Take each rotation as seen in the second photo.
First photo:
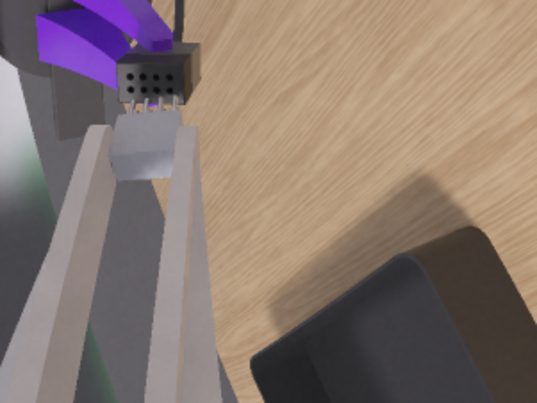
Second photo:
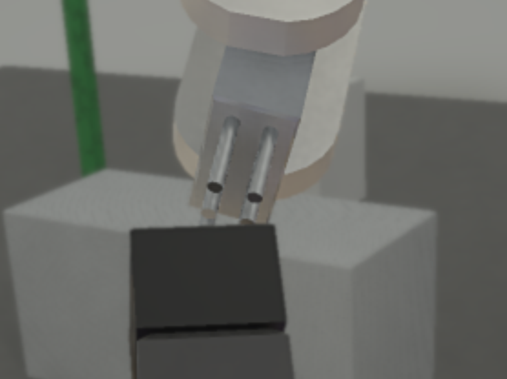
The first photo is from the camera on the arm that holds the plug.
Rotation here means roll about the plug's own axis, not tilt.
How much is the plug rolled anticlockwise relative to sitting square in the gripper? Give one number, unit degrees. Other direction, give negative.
-6
